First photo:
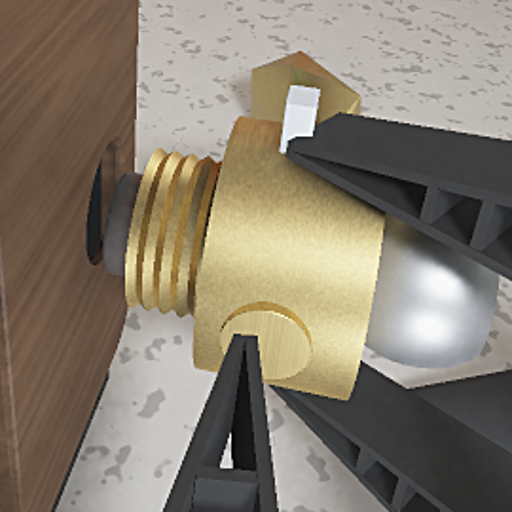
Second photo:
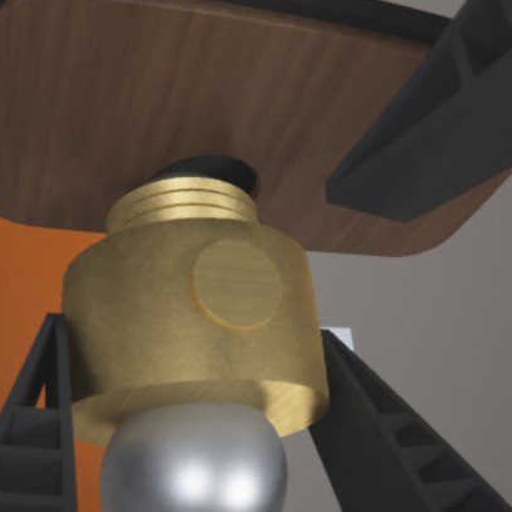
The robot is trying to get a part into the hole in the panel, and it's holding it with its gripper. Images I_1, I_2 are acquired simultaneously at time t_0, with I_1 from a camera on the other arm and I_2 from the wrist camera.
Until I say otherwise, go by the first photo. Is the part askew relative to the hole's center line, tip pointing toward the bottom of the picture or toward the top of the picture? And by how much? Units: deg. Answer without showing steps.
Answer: 0°

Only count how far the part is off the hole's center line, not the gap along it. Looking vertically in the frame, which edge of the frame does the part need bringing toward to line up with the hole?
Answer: The top edge

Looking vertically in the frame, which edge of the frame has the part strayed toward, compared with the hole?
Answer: The bottom edge

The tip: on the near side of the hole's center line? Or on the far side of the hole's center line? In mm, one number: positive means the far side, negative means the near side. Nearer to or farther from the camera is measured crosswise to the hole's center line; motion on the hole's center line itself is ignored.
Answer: 4.1

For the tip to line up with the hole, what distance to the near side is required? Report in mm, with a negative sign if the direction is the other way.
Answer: 4.1

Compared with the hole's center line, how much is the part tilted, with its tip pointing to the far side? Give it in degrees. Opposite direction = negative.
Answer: 0

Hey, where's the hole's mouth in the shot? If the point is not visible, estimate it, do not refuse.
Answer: [106, 201]

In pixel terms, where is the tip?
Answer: [117, 221]

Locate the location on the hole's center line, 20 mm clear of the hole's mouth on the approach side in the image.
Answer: [206, 218]

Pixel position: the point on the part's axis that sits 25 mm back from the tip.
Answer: [241, 244]

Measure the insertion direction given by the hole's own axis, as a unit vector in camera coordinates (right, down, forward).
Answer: [-0.97, -0.16, 0.18]

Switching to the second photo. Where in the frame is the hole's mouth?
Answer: [204, 191]

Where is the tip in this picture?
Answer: [180, 199]

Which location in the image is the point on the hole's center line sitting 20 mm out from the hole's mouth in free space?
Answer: [212, 272]

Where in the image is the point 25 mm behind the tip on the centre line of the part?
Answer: [187, 304]

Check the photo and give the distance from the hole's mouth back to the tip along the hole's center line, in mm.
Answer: 2.0

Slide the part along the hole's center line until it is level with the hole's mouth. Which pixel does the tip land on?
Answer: [179, 191]

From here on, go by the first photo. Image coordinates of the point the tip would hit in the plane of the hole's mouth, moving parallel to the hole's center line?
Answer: [108, 220]

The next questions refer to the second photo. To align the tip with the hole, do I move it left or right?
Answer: right

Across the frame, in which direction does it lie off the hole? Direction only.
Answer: left
